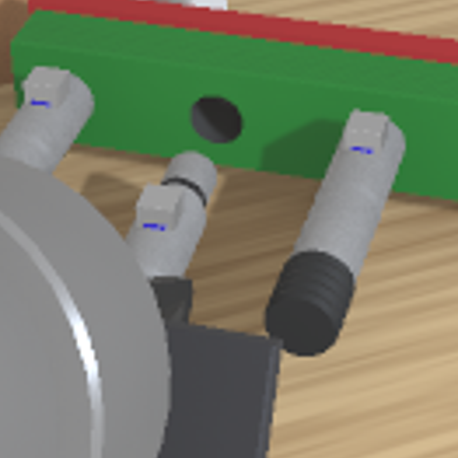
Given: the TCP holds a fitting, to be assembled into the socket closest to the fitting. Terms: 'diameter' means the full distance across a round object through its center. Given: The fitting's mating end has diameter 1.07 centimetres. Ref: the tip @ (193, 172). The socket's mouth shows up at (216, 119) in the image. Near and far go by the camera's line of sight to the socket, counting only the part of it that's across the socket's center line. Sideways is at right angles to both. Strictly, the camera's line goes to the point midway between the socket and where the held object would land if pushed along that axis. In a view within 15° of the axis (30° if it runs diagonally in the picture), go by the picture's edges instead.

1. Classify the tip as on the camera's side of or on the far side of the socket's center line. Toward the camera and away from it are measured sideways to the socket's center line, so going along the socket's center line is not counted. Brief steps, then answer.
Tip at (193, 172), socket at (216, 119)
Gap along the axis ≈ 17.5 mm
Pushed straight in, it lands at (216, 129)
Its miss has a component of 8.2 px away from the camera
Scale that way ≈ 3.74 px/mm
Offset = 8.2 / 3.74 = 2.2 mm
Final answer: far side

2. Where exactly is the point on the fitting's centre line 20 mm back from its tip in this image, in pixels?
(168, 227)

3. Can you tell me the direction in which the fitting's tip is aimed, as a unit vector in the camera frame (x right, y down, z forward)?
[0.25, -0.64, 0.72]

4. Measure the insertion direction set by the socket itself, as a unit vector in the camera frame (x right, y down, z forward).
[0.27, -0.62, 0.74]

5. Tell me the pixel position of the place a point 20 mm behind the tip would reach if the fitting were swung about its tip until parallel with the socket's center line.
(165, 224)
